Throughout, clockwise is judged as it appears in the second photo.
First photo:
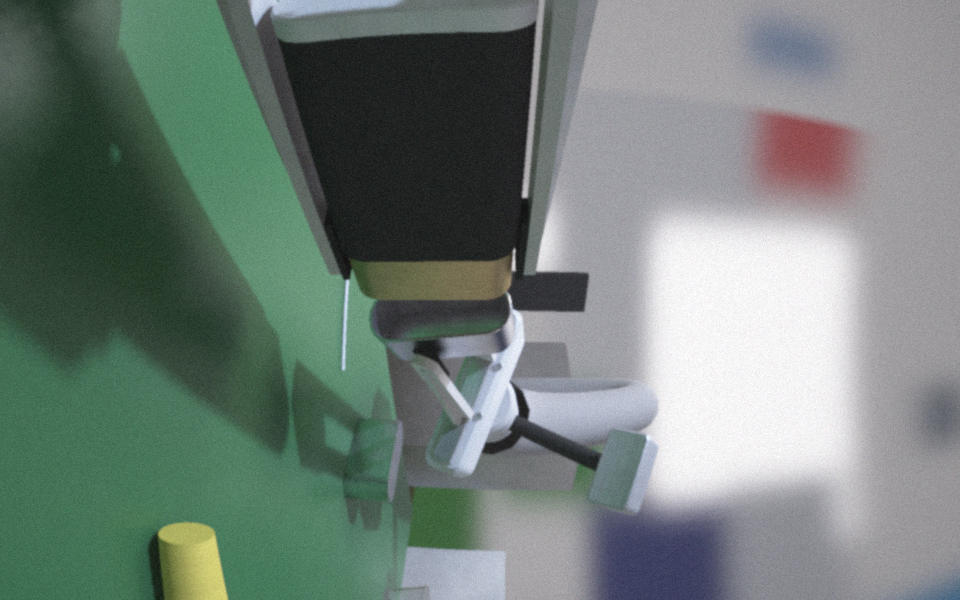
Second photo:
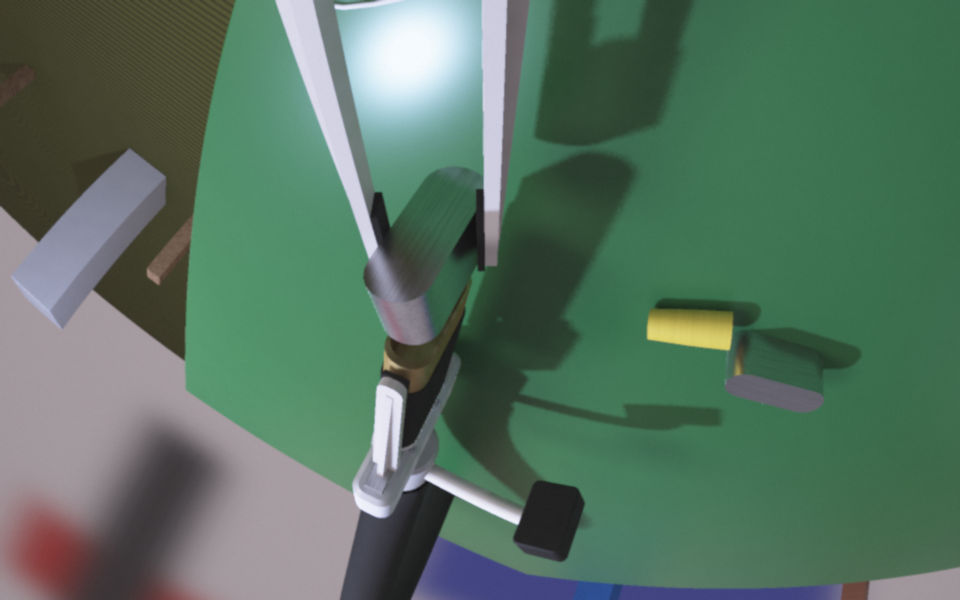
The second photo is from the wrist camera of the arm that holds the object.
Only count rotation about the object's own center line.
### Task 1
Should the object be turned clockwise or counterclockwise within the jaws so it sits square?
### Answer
counterclockwise
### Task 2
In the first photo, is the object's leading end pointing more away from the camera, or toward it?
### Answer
toward
